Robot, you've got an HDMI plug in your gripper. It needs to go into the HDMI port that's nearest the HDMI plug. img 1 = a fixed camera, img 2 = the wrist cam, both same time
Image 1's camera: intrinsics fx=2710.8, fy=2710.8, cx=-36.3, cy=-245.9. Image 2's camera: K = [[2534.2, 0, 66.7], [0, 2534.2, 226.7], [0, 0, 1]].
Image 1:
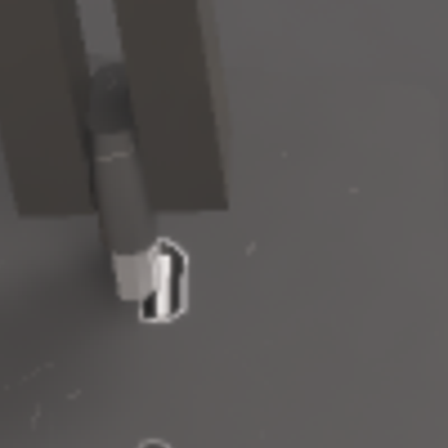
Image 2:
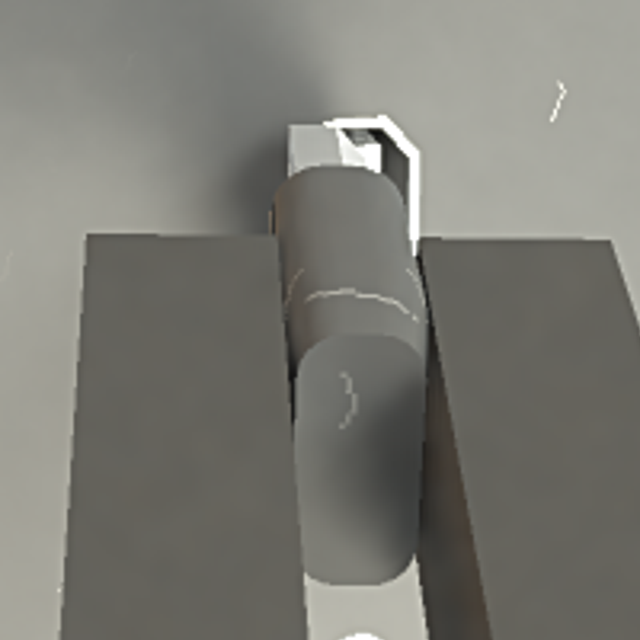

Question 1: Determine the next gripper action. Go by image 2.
Tilt the HDMI plug's rear end 11° right, pivoting on its leading end. Move the HDMI plug 3.2 mm right and 1.0 mm down in the image. Then push it straight in.
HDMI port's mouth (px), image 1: [164, 281]
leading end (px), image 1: [141, 264]
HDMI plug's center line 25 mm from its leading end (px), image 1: [118, 122]
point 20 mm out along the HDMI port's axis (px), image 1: [176, 169]
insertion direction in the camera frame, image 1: [-0.04, 0.83, 0.56]
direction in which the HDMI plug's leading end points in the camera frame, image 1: [0.15, 0.83, 0.53]
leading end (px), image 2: [324, 234]
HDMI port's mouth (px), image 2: [369, 237]
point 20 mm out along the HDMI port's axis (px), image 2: [470, 380]
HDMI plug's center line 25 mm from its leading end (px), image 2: [352, 425]
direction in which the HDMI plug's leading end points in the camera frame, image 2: [0.04, -0.38, 0.92]
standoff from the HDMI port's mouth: 1.5 mm
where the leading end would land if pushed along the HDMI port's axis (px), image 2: [317, 225]
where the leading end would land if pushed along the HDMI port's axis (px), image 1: [140, 272]
